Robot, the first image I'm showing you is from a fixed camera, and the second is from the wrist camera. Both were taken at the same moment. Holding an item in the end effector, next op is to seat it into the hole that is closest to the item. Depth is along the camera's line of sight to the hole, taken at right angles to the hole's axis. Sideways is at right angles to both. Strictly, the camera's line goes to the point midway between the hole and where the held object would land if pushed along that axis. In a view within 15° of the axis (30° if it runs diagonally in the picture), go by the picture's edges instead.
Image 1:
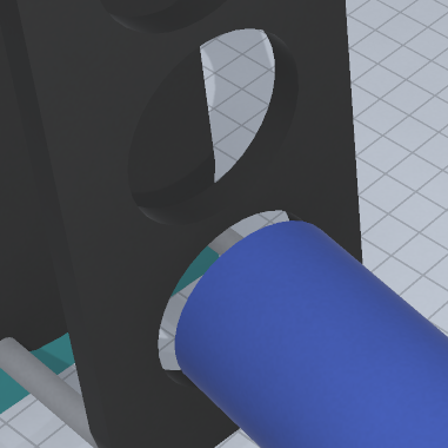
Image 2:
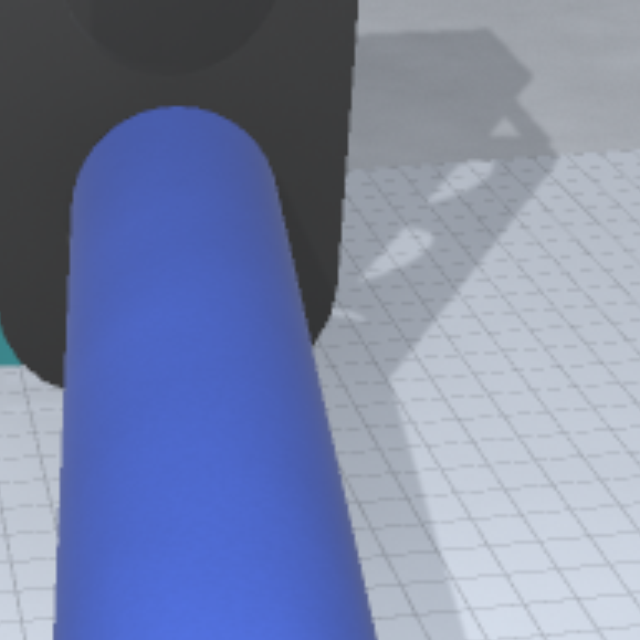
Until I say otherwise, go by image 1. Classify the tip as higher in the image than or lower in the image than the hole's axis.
higher

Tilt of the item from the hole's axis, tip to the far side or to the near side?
far side

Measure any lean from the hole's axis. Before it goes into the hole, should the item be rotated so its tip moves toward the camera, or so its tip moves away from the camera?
It should be rotated so its tip moves toward the camera.

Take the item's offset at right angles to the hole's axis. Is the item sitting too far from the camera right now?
No

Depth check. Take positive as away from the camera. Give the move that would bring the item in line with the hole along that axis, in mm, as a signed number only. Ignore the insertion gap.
+1.7

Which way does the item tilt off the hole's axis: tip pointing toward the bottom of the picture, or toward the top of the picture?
up

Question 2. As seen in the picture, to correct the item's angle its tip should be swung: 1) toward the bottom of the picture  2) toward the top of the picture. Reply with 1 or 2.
1
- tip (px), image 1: [256, 304]
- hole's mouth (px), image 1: [238, 299]
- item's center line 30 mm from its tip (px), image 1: [379, 415]
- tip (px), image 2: [174, 213]
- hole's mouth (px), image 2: [170, 216]
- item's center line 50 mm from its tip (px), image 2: [188, 365]
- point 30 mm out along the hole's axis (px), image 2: [195, 298]
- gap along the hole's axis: 4.3 mm
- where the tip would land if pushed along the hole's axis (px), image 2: [171, 202]
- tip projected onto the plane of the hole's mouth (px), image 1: [238, 290]

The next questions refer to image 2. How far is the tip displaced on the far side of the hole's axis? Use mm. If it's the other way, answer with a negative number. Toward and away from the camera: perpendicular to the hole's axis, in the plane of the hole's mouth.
-1.9

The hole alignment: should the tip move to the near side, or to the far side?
far side
